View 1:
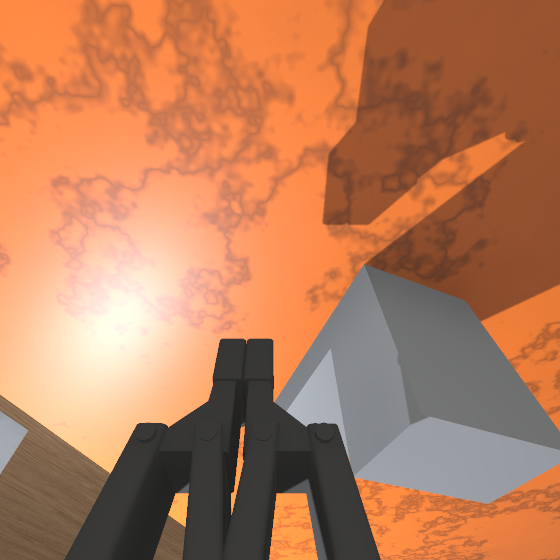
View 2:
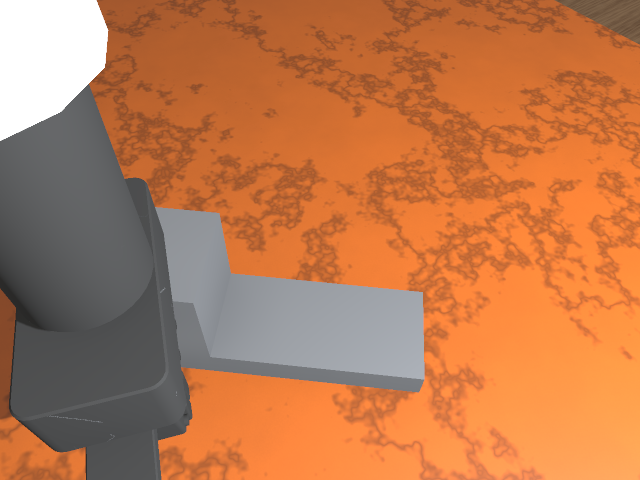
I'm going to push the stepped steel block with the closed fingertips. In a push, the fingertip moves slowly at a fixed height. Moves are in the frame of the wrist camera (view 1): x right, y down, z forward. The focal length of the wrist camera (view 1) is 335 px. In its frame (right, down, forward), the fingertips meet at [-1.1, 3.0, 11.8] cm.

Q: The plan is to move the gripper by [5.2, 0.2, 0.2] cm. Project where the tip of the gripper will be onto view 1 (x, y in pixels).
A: [395, 369]

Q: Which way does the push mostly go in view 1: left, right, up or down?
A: right

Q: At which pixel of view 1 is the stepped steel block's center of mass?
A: [370, 393]

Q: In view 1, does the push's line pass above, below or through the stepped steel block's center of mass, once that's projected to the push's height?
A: Above it

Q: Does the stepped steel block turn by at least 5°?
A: Yes.

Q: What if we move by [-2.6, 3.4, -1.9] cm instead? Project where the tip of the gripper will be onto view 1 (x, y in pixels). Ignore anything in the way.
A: [155, 494]

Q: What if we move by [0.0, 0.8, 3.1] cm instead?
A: [254, 363]
